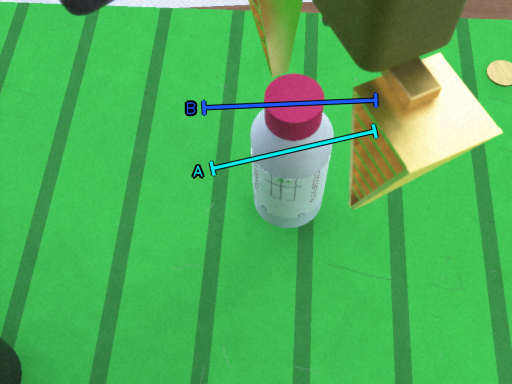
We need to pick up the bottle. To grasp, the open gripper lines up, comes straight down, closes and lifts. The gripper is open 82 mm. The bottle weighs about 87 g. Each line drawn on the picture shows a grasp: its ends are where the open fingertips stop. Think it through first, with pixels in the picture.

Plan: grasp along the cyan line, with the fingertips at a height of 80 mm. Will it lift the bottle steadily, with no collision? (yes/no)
Open fingertips: (212, 168) and (374, 131)
Way in: clear.
The fingers overlap it by 22 mm from their tips.
They meet a corner or a slope.
That's too steep for friction to hold.
Answer: no
